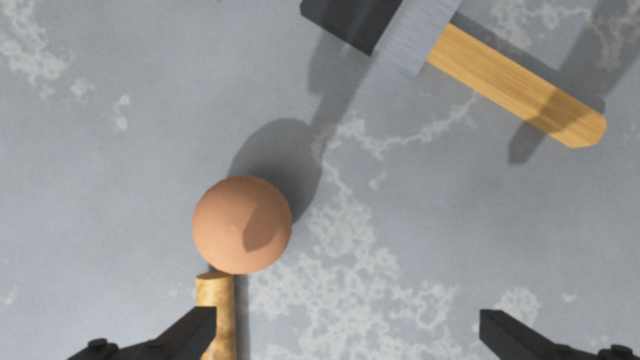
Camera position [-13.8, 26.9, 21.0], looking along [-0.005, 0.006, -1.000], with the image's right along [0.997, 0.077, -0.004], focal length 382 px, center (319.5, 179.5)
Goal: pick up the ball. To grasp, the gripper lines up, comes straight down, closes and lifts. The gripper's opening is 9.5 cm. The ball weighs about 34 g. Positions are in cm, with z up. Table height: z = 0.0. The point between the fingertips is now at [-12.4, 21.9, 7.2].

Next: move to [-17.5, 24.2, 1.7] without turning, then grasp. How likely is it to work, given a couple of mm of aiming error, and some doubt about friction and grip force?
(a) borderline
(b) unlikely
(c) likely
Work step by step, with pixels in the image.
Open fingertips: [150, 229] and [337, 231]
Their height above the table: 1.7 cm
Way in: clear.
The fingers overlap it by 3.1 cm from their tips.
Width at the pads: 4.7 cm
Once gripped, the pads press on it head-on.
Weight: about 34 g
Center of mass: [243, 224], 0.4 cm horizontally from the middle of where it's gripped
The pads can hold that.
Answer: c

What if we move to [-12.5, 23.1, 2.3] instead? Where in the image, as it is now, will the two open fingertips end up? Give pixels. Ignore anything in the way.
[245, 261] and [439, 263]

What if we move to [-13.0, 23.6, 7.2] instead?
[203, 274] and [465, 277]
